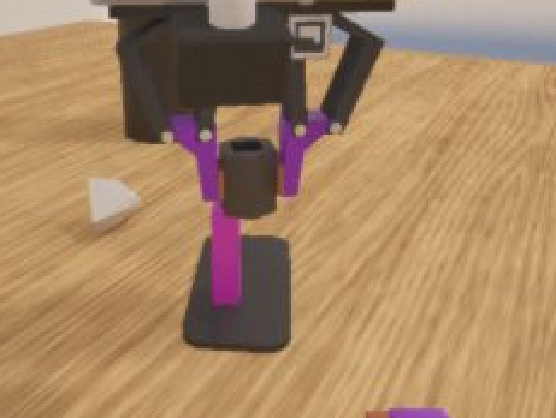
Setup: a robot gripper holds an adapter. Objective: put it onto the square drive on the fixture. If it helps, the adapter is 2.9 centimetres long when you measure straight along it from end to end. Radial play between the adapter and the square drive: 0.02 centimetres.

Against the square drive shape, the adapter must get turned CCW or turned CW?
CW
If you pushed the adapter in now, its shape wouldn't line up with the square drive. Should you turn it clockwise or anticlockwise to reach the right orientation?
Turn it clockwise.
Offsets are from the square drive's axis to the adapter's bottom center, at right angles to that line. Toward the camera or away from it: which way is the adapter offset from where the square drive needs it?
Toward
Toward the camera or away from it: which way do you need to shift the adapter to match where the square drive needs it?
Away
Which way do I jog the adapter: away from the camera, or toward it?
away
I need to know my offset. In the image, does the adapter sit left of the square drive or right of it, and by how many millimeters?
Right of it, 10.1 mm
